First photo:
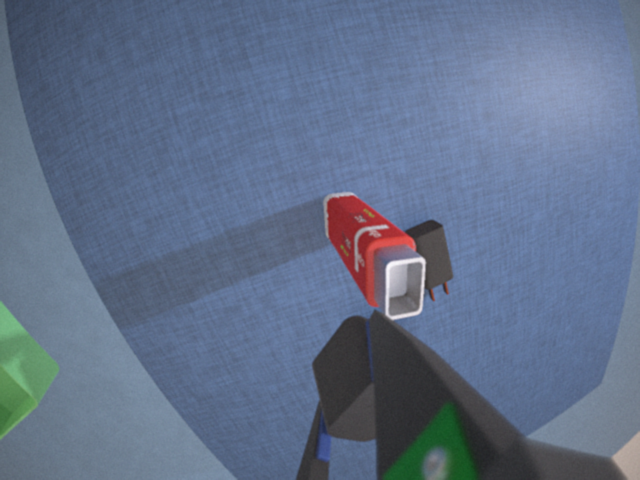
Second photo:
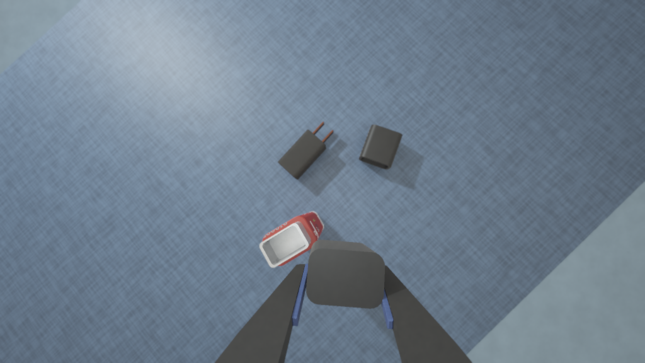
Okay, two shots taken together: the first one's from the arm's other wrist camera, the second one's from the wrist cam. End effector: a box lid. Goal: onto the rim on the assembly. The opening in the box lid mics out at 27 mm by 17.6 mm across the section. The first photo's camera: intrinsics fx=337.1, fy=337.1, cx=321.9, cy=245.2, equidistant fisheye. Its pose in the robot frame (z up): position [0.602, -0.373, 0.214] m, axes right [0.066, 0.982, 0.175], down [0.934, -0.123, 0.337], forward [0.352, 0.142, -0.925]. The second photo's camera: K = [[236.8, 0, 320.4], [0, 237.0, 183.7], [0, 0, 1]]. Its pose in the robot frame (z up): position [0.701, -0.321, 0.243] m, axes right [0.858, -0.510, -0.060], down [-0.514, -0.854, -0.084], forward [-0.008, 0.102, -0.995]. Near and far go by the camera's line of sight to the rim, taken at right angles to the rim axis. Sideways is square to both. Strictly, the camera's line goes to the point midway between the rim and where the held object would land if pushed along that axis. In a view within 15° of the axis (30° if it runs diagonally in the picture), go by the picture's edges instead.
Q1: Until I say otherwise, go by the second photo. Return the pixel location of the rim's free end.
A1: [283, 245]

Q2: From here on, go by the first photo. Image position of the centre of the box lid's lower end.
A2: [350, 349]

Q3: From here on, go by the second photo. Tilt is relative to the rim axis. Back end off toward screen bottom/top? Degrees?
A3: Toward screen top, 2°

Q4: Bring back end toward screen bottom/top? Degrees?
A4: Toward screen bottom, 2°

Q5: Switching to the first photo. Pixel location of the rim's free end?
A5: [405, 289]

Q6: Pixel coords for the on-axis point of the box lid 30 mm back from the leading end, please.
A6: [372, 407]

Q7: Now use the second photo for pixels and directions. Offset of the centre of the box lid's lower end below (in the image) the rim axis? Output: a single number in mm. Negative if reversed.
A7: 8.2

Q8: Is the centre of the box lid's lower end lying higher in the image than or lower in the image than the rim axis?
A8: lower

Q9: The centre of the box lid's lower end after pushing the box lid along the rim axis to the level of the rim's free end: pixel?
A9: [339, 261]

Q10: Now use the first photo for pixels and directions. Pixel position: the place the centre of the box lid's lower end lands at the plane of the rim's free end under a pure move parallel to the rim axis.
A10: [349, 347]

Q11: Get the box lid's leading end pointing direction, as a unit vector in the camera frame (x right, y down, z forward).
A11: [-0.18, -0.41, 0.90]

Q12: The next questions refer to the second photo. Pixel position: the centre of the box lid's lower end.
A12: [339, 261]

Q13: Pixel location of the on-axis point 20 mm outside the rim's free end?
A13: [274, 252]

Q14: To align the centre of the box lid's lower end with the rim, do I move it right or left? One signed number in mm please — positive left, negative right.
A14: 30.8

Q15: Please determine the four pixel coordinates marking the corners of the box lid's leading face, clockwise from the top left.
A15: [312, 238], [368, 243], [366, 285], [308, 280]

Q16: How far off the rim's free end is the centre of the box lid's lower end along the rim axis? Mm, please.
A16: 1.4 mm

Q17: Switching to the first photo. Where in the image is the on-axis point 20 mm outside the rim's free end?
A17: [428, 316]

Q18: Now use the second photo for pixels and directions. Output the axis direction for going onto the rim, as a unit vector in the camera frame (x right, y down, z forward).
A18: [0.06, 0.08, 0.99]

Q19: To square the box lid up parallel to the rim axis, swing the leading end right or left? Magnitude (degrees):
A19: right, 4°

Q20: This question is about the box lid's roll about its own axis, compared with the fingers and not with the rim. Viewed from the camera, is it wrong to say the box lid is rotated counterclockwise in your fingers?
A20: Yes

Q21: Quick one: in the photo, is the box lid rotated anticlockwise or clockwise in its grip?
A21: It's rotated clockwise in its grip.

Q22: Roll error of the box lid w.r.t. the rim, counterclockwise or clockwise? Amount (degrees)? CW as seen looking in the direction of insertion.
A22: clockwise, 35°

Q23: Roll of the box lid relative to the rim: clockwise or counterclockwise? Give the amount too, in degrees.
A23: clockwise, 35°

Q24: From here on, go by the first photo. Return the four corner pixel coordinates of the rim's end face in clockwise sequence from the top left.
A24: [386, 262], [425, 256], [421, 313], [385, 320]

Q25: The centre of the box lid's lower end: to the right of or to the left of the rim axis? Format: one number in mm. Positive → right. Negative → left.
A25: -30.2
